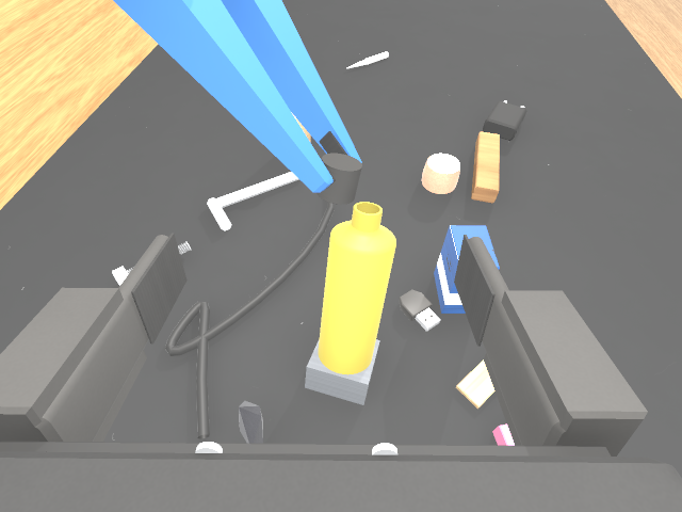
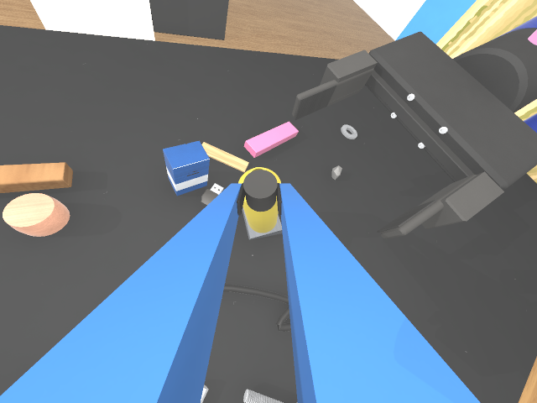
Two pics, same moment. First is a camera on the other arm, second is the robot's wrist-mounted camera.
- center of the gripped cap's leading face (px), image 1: [335, 194]
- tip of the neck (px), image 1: [368, 208]
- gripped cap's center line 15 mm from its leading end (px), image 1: [341, 166]
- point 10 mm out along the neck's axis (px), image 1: [371, 189]
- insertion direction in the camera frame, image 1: [-0.11, 0.83, 0.54]
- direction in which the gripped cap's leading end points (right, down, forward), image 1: [-0.19, 0.79, 0.58]
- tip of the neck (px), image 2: [258, 175]
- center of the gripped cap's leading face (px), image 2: [261, 198]
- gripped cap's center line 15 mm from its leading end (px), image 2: [260, 185]
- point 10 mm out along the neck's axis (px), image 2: [258, 168]
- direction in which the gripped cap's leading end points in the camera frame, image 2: [0.00, 0.50, 0.87]
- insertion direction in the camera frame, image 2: [0.00, 0.41, 0.91]
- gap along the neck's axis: 2.0 mm
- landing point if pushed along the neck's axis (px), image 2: [261, 199]
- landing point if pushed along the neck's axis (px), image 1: [335, 198]
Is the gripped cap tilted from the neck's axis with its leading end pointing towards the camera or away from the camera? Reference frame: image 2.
towards
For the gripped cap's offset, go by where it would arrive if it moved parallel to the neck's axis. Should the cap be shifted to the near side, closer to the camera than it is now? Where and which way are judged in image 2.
No
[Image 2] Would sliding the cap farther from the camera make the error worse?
No
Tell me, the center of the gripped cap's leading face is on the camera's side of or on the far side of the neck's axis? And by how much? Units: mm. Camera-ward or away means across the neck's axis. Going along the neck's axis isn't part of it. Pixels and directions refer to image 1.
far side, 6.0 mm
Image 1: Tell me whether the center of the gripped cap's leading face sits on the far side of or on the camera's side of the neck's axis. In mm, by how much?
far side, 6.0 mm
